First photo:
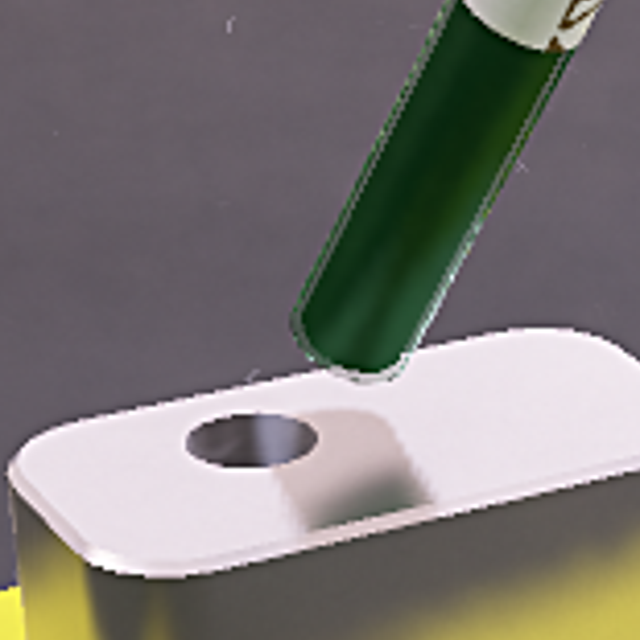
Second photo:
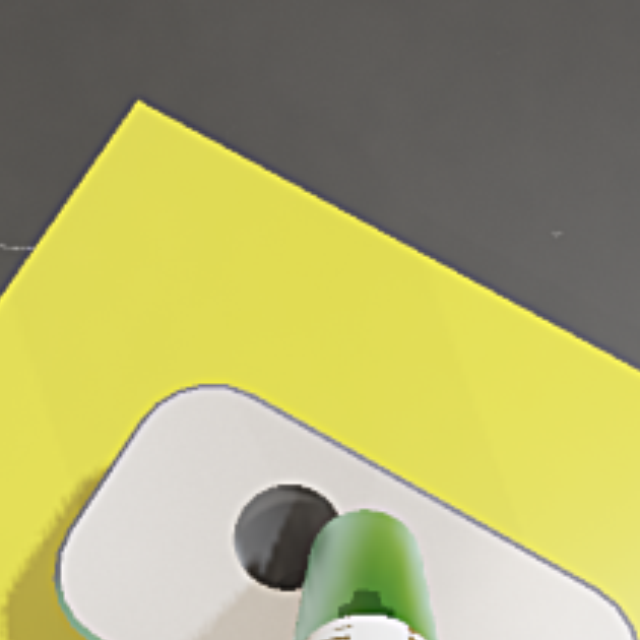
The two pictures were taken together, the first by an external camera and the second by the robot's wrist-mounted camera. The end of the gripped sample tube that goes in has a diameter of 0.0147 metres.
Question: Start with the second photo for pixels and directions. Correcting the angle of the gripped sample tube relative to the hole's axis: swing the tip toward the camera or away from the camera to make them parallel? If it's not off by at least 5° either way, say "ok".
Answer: Toward

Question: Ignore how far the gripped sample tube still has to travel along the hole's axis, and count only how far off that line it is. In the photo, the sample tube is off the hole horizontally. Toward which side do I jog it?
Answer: The left side

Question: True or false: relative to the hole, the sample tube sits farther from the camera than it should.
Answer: False

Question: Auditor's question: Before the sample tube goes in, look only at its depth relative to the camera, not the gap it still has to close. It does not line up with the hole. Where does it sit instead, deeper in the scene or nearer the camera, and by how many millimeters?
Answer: Nearer the camera, 8.3 mm
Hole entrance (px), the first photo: [251, 440]
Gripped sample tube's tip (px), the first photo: [346, 344]
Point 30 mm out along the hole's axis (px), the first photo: [235, 198]
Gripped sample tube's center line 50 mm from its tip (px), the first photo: [517, 12]
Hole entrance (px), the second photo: [288, 537]
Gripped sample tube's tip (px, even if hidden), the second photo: [365, 563]
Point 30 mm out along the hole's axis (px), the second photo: [267, 461]
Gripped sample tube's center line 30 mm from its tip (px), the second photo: [365, 628]
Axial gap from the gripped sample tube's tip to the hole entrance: 9.6 mm
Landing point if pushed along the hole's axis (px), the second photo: [366, 582]
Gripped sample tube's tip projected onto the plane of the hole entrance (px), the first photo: [349, 418]
